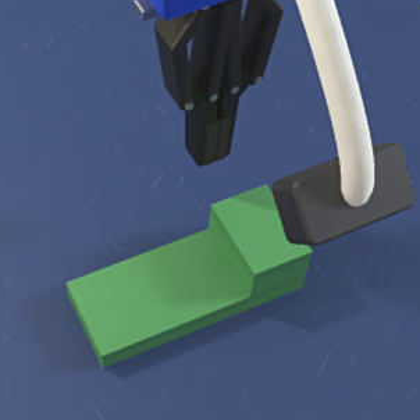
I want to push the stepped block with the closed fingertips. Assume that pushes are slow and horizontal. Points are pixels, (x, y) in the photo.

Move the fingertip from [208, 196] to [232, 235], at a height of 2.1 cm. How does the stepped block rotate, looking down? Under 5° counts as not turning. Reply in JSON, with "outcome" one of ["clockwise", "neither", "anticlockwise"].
{"outcome": "clockwise"}
